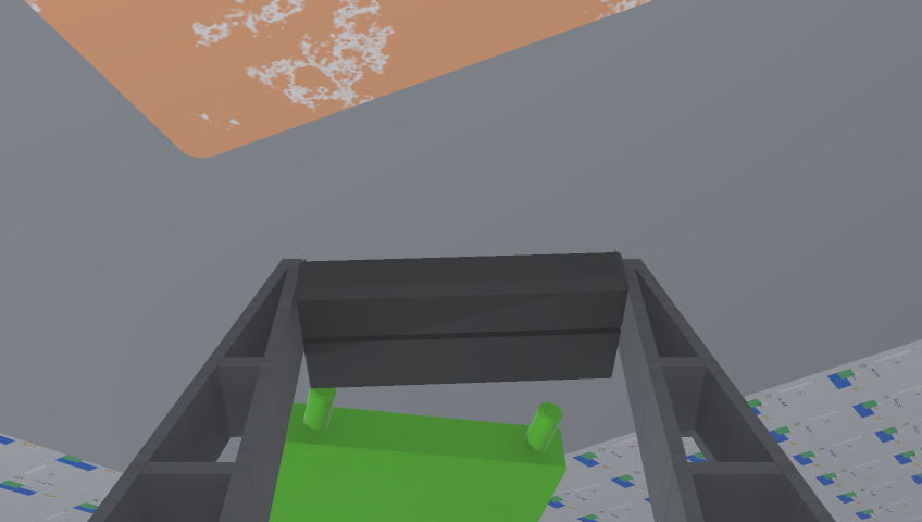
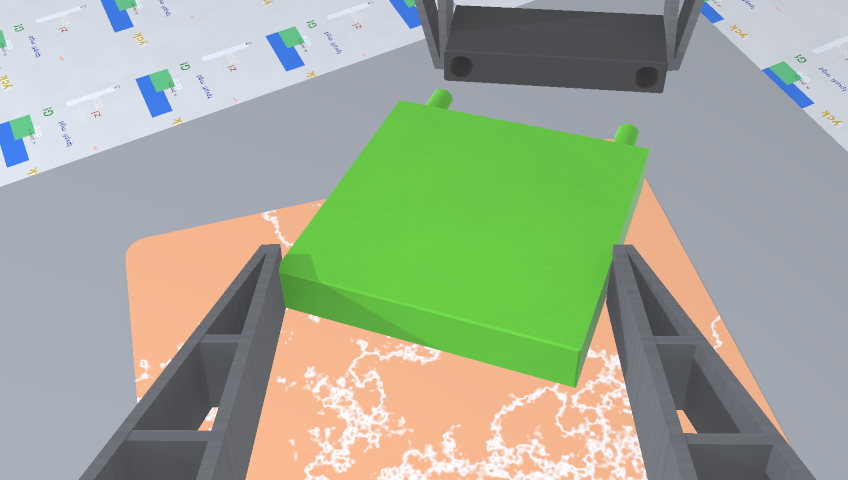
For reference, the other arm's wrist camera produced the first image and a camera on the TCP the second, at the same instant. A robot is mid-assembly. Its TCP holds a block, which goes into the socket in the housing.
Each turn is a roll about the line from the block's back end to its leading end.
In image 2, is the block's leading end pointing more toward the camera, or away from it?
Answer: Away
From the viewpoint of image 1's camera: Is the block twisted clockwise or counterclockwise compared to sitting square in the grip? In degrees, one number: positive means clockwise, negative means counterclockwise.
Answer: 0
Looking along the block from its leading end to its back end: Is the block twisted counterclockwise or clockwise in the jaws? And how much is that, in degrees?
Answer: 0°
